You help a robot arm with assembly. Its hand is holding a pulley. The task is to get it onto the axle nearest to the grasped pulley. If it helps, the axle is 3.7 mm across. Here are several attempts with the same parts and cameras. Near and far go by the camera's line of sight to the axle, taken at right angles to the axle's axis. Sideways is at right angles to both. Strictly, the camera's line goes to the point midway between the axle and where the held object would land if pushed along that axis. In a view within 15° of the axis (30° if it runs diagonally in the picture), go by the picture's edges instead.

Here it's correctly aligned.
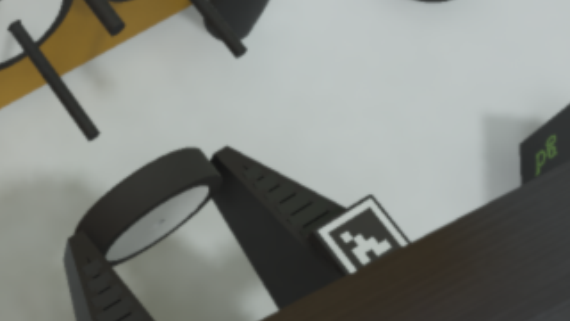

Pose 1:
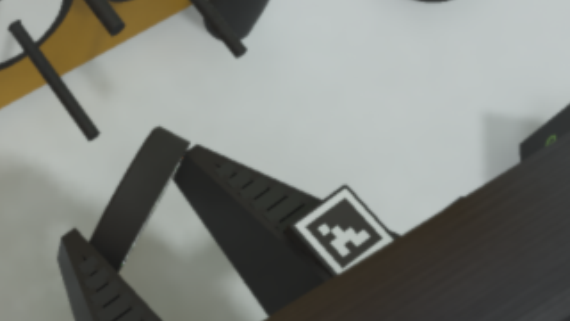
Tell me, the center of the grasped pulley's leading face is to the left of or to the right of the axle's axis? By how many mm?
left, 3 mm
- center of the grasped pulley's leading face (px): x=118, y=194
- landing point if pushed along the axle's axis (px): x=79, y=139

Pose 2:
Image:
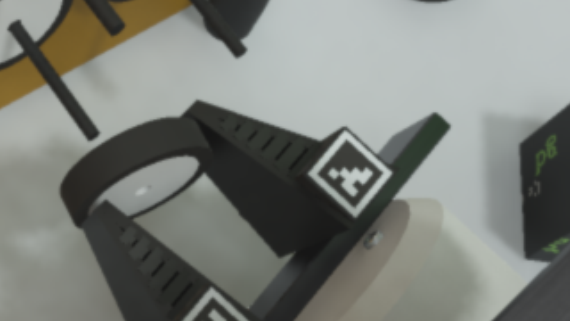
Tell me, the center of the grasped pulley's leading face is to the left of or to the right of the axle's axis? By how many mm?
right, 3 mm
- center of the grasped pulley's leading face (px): x=127, y=159
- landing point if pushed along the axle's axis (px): x=105, y=130

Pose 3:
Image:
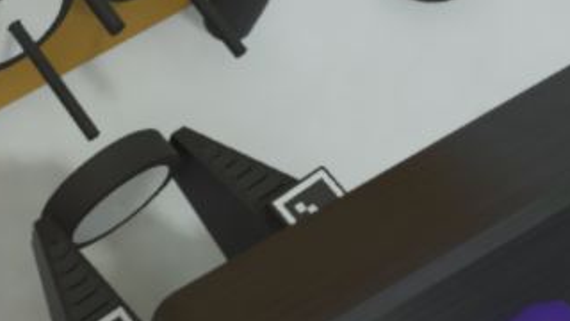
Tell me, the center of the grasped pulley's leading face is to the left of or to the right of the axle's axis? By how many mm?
left, 5 mm
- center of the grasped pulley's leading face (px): x=99, y=178
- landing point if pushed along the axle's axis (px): x=80, y=151

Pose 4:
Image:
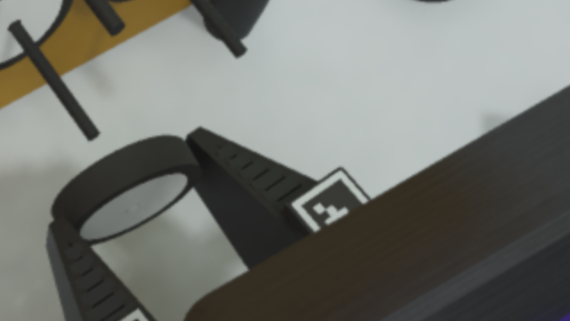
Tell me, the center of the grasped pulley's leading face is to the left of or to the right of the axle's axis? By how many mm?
left, 1 mm
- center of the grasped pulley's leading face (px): x=116, y=177
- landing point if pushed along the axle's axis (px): x=91, y=143
